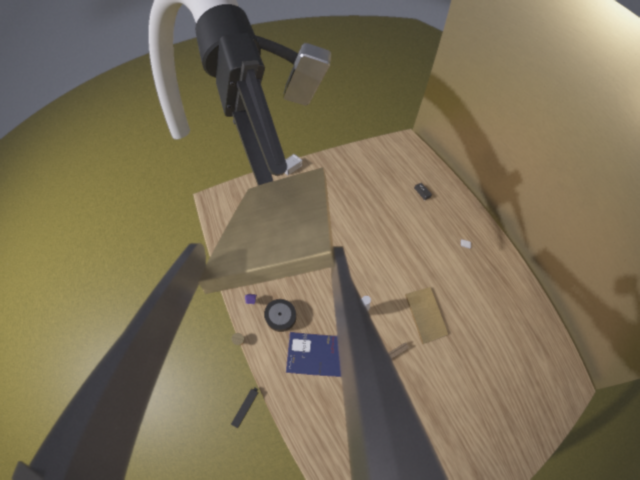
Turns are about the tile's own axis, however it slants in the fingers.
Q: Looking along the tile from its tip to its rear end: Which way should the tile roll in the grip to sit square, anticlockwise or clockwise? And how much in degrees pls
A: 17.9 deg anticlockwise

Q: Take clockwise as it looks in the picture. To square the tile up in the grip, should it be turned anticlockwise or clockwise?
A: clockwise
